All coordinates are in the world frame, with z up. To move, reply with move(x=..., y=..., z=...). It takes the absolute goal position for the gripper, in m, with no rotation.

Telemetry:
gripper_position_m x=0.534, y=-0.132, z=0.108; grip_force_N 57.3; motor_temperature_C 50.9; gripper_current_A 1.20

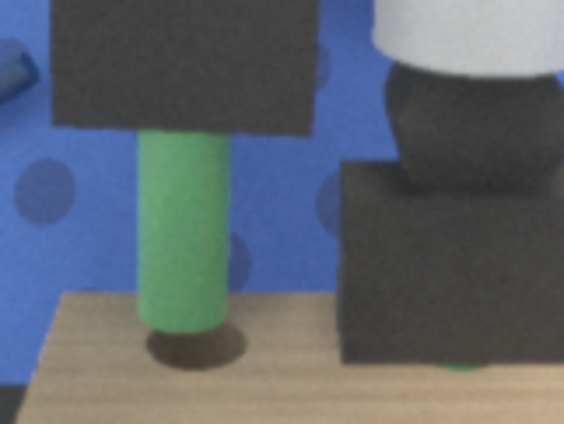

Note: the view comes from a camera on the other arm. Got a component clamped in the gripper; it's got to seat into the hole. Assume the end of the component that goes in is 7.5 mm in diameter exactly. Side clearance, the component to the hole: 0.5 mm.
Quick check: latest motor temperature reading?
50.9 C
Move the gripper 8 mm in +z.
move(x=0.534, y=-0.132, z=0.116)
